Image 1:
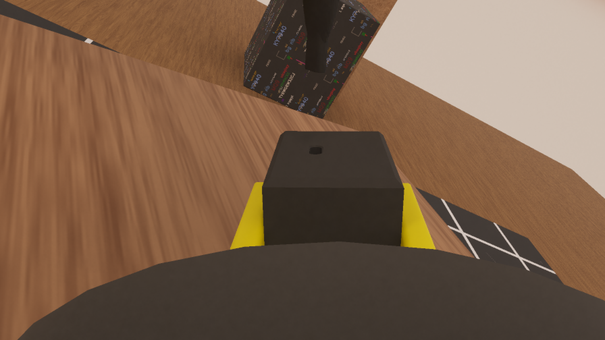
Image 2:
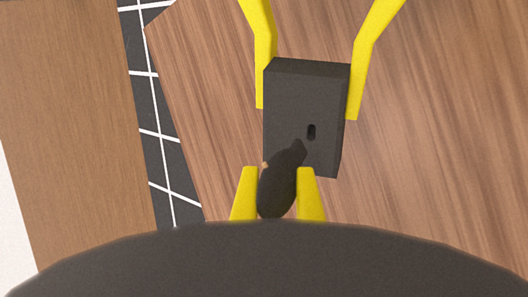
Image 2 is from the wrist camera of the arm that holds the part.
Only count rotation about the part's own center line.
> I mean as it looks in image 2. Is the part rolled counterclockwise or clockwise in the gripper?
Counterclockwise
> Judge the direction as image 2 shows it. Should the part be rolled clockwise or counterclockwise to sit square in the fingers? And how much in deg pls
Clockwise, 31°
